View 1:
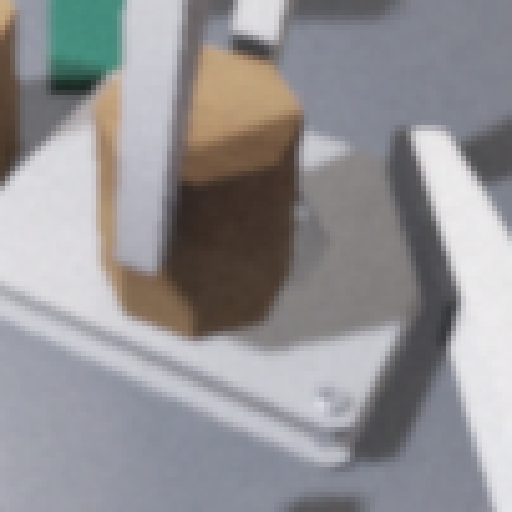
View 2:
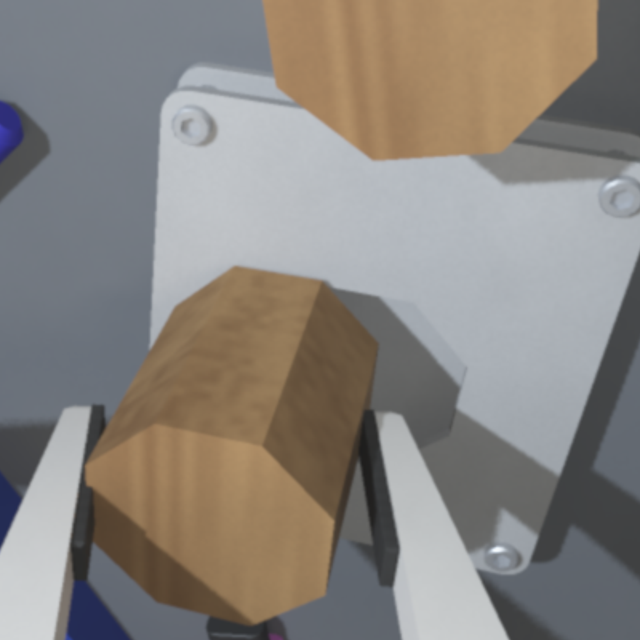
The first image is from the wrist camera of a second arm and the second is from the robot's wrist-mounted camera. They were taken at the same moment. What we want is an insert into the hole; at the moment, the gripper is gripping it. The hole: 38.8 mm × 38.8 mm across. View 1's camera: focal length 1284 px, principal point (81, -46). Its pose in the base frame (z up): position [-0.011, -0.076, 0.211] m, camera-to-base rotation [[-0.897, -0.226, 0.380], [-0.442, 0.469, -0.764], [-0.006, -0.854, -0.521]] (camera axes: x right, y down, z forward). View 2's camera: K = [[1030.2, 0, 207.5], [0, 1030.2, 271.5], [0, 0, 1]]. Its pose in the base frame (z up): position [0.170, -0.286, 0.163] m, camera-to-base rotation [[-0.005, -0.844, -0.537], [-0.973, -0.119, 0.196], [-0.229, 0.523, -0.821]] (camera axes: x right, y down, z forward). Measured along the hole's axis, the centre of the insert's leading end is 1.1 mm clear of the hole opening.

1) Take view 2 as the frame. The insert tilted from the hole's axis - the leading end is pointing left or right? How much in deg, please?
Right, 3°
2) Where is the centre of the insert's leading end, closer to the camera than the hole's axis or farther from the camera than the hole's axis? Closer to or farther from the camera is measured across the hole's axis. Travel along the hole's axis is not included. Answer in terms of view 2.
Closer
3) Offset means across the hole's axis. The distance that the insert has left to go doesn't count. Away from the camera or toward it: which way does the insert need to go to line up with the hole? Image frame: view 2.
away
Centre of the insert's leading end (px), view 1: (194, 266)
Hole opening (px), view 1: (233, 231)
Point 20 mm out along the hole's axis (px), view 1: (239, 162)
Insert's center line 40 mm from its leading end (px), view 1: (198, 123)
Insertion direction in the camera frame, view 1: [0.01, 0.85, 0.52]
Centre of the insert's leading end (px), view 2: (272, 358)
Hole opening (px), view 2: (350, 381)
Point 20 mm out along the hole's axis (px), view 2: (337, 454)
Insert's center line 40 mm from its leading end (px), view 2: (212, 512)
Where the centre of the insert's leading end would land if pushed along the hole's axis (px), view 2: (273, 355)
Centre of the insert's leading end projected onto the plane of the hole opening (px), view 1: (194, 270)
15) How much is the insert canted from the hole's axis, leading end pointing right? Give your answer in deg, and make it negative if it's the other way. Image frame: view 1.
1
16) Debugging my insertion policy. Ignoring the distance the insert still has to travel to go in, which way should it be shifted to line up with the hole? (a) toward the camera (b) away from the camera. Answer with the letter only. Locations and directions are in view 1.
b
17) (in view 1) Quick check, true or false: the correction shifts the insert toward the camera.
False
